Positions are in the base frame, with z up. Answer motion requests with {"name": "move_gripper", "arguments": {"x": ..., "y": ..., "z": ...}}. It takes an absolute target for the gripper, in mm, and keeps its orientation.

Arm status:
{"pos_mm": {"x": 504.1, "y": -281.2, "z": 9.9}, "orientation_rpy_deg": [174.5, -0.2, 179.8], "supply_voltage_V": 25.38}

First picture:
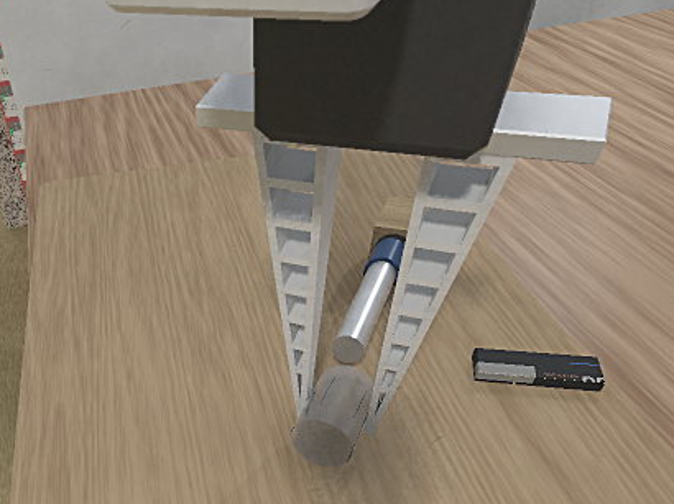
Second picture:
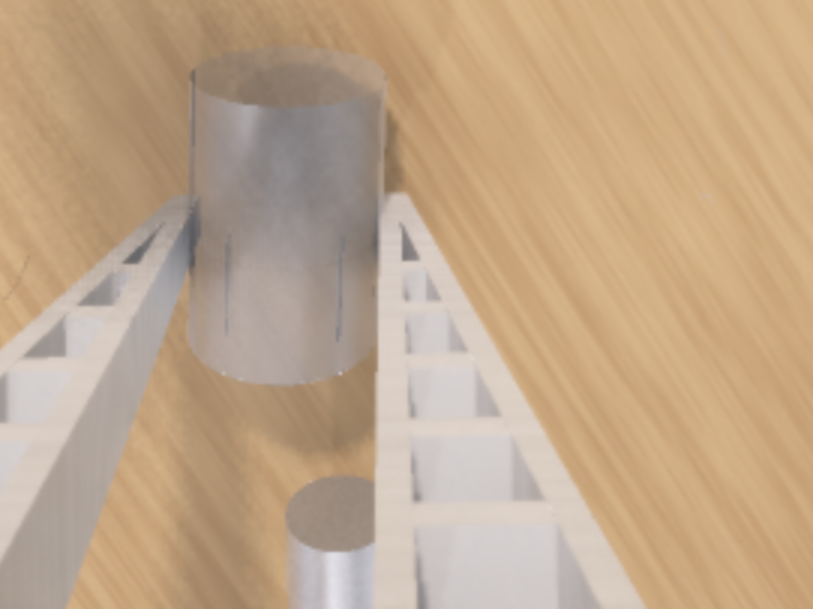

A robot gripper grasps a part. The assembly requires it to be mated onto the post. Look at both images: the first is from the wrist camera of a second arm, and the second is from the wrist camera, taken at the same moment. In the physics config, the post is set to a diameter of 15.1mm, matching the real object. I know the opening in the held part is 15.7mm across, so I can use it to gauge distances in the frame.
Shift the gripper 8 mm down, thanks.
{"name": "move_gripper", "arguments": {"x": 504.1, "y": -281.2, "z": 1.9}}
